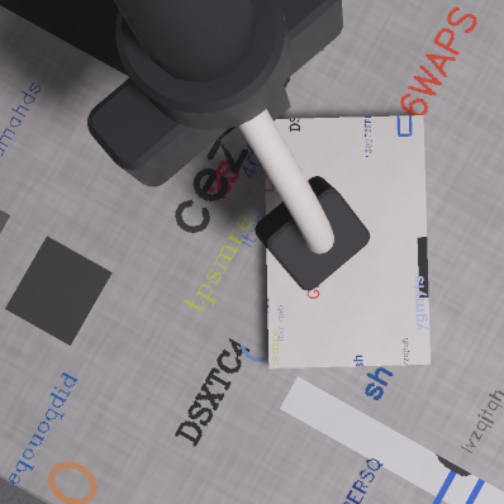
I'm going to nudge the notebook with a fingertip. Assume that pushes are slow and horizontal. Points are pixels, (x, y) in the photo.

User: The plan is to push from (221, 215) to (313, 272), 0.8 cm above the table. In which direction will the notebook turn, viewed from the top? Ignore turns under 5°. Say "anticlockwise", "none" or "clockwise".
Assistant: anticlockwise
